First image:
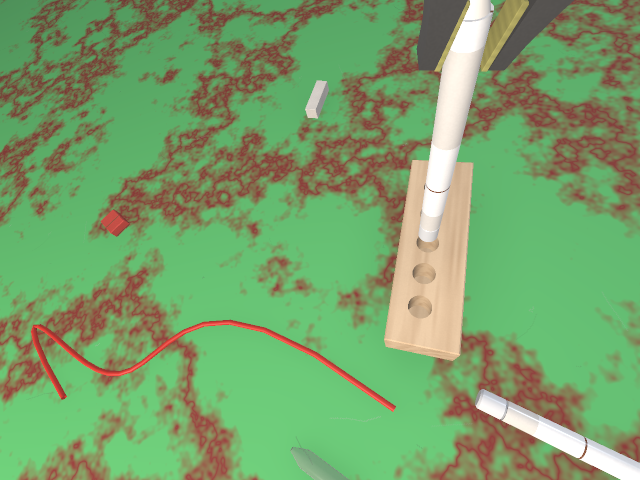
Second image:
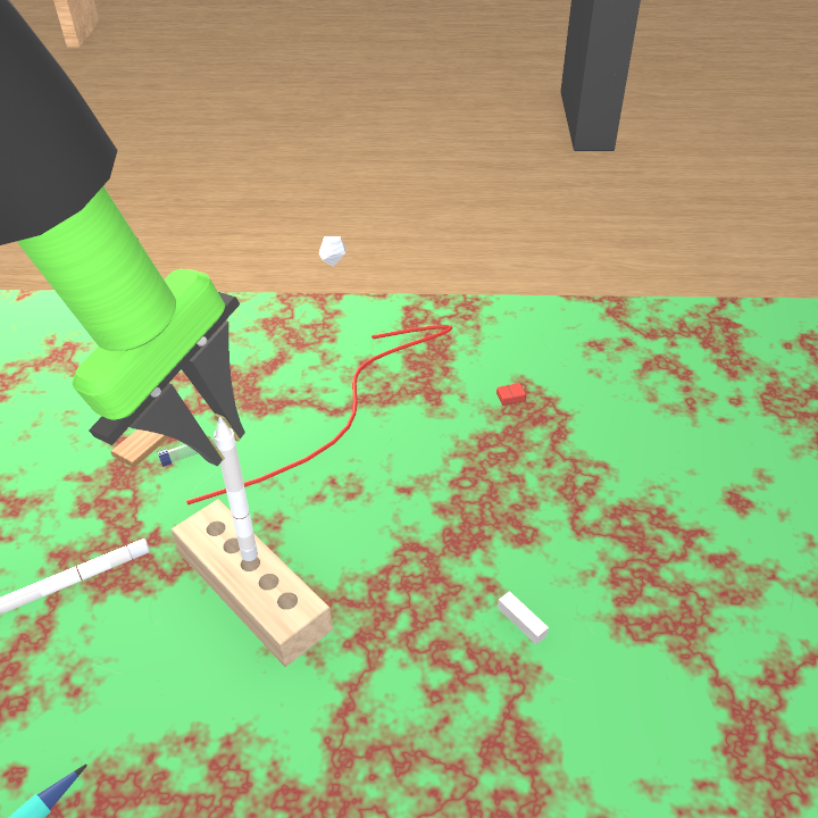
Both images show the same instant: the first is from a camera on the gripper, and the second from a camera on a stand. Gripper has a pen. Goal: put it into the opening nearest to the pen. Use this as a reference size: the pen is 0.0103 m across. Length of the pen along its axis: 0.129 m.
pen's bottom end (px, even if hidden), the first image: x=427, y=234
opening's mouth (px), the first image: x=427, y=242
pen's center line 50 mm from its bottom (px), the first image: x=439, y=177
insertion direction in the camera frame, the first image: [0.22, 0.42, 0.88]
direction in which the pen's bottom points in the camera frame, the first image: [0.19, 0.47, 0.86]
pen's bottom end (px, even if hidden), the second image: x=249, y=555
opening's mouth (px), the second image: x=250, y=563
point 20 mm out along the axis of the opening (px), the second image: x=245, y=544
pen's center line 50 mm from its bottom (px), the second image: x=239, y=508
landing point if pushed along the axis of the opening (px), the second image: x=251, y=563
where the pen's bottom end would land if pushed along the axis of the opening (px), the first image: x=426, y=241
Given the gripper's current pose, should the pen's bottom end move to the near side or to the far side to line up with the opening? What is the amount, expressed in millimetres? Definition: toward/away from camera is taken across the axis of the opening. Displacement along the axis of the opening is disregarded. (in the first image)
0 mm
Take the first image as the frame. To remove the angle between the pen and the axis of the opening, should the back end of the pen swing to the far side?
no
